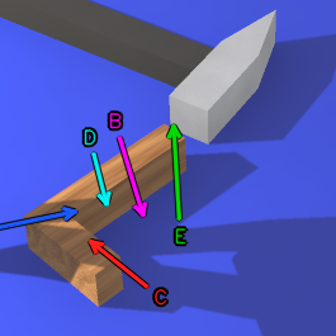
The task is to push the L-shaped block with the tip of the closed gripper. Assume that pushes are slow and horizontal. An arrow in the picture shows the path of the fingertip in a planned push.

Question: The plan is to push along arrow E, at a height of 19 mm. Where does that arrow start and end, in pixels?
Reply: From (179, 218) to (173, 126)

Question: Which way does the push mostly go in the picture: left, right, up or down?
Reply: up

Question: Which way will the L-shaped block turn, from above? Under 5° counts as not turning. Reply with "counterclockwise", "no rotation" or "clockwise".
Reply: counterclockwise
